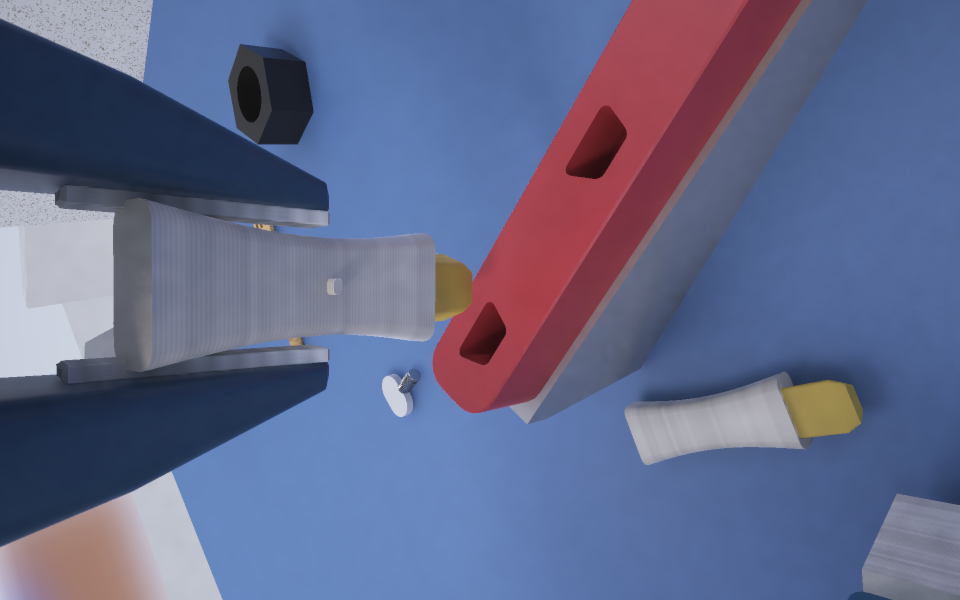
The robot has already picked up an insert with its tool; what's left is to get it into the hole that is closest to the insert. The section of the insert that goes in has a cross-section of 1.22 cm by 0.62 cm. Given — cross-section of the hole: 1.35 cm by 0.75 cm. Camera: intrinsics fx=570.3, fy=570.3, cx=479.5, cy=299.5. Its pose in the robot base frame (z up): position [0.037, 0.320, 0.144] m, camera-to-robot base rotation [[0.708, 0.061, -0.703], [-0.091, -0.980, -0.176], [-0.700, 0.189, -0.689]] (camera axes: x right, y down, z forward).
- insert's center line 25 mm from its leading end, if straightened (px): (357, 281)
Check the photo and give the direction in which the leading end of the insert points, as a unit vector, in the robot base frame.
[-0.16, -0.18, -0.97]
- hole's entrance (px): (484, 337)
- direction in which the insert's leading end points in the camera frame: [0.58, -0.01, 0.81]
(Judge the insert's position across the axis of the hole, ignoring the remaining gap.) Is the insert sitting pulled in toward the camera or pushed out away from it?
Pulled in toward the camera, 2.2 mm.
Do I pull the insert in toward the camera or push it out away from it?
Push it out away from the camera, 2.2 mm.
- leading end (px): (462, 287)
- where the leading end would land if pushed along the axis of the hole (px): (493, 289)
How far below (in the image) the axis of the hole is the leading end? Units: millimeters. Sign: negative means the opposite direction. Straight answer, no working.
-9.5
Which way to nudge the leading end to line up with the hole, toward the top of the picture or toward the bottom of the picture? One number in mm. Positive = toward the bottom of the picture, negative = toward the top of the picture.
9.5
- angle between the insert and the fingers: 12°
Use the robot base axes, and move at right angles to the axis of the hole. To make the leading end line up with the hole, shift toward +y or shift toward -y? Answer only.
-y
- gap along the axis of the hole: 9.9 mm
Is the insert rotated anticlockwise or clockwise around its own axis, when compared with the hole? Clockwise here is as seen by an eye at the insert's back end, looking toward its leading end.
anticlockwise
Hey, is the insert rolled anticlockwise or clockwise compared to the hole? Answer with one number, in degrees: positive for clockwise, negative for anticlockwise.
-34
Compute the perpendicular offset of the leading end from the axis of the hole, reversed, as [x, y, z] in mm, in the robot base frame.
[-1.4, -9.4, 2.3]
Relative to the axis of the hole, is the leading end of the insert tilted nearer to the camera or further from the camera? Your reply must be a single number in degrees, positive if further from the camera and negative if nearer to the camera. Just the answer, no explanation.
1
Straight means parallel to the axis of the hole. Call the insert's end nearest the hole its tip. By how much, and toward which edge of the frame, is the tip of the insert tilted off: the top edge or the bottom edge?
2° toward the top edge
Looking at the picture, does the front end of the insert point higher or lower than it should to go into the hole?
higher
